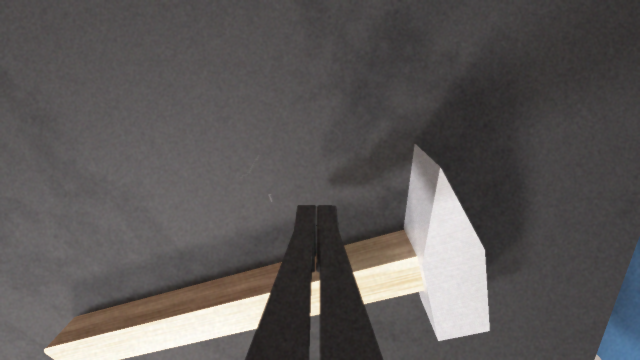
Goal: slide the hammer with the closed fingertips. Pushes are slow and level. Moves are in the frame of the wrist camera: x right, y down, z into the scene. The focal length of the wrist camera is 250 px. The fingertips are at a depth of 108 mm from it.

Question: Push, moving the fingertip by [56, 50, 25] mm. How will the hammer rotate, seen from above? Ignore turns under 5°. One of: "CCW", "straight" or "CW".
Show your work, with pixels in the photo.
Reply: The push goes from [316, 211] to [422, 299].
In the photo, it goes mostly right.
The center of mass is at [412, 268].
The push's line passes below the center of mass.
Pushing right, below the center of mass, turns it counterclockwise.
Answer: CCW
